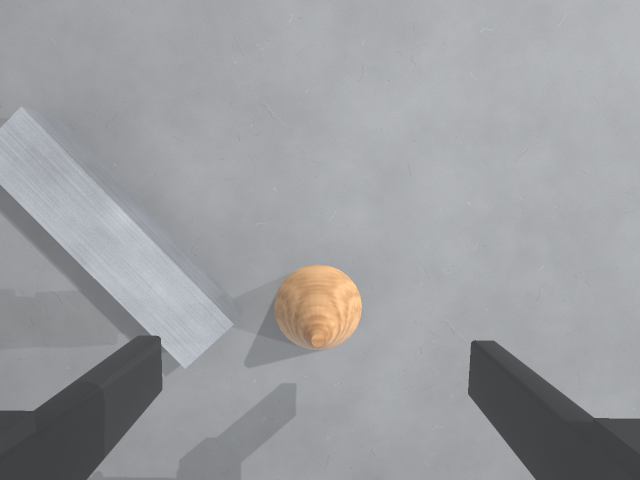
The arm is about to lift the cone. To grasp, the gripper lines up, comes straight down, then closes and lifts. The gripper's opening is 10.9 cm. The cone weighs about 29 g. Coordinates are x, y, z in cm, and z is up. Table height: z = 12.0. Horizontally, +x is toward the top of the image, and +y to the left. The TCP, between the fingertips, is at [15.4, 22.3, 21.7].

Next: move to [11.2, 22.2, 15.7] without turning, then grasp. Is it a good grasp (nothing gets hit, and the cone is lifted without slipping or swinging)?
No.
